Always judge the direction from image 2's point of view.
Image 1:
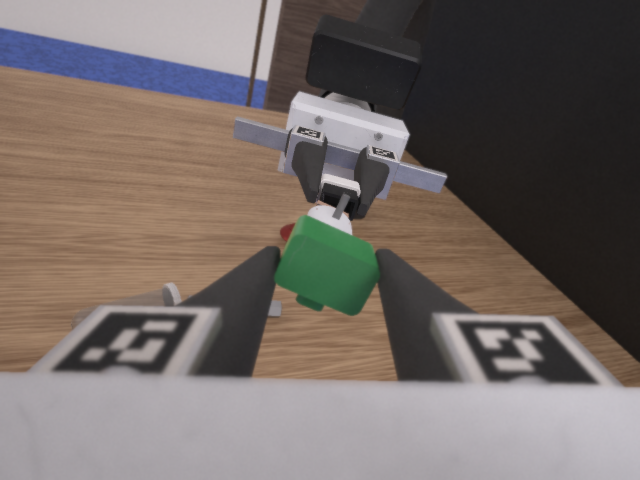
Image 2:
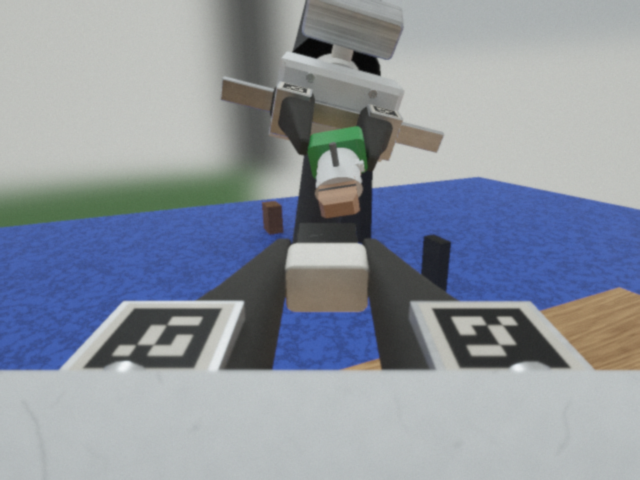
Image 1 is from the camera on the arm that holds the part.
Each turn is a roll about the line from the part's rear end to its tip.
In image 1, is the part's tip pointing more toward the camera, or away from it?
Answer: away
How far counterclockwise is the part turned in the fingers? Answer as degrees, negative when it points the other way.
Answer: 24
